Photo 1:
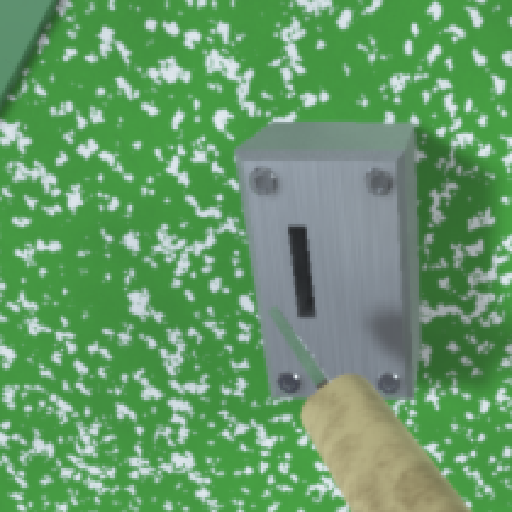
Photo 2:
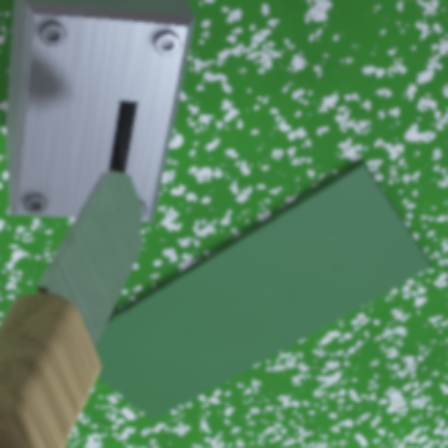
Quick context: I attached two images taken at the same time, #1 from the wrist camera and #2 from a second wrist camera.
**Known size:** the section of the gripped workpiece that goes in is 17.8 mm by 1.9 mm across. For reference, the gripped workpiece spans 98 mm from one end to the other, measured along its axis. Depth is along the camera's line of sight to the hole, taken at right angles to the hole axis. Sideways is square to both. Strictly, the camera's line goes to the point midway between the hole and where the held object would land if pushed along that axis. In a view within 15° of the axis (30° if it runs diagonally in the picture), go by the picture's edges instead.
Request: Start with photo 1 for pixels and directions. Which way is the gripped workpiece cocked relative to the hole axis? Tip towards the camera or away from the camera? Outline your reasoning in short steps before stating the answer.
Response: Tip at [290, 332]
50 mm back along its center line: [367, 446]
If it were straight, that would be at [225, 461]
The difference has a component of 64.2 px towards the camera
At about 5.95 px/mm, that's 64.2 / 5.95 = 10.8 mm
Its rear end leans asin(10.8 / 50) = 12° that way, so its tip points away from the camera
Final answer: Away
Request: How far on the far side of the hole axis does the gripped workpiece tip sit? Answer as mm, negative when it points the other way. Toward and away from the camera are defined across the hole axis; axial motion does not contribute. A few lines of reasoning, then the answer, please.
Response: Photo 1: tip at [290, 332], hole at [302, 273]
Photo 2: tip at [133, 189], hole at [122, 139]
Let g be the gap along the axis, d the offset away from photo 1's camera, and s the offset to the right in photo 1
s ≈ 3.3 mm
In photo 1 it looks 10.7 mm out along the axis: 0.35 g + 0.94 d - 0.02 s = 10.7
In photo 2 it looks 10.0 mm out along the axis: 0.56 g - 0.52 d - 0.64 s = 10.0
Solving: g = 24.0 mm, d = 2.5 mm
Final answer: 2.5
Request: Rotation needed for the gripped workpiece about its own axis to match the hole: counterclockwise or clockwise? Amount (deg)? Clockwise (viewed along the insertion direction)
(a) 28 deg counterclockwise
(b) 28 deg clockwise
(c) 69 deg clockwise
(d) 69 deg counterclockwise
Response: b
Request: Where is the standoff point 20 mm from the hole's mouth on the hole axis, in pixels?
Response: [284, 304]
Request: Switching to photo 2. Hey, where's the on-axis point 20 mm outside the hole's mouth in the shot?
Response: [134, 193]
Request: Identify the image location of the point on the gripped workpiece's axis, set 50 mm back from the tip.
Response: [45, 359]
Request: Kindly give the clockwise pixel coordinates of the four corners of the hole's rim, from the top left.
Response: [119, 100], [138, 101], [125, 176], [107, 175]
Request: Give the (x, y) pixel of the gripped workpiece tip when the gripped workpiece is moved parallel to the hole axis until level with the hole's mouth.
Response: [118, 123]
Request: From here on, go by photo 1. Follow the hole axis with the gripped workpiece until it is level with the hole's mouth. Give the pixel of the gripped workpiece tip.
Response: [310, 292]
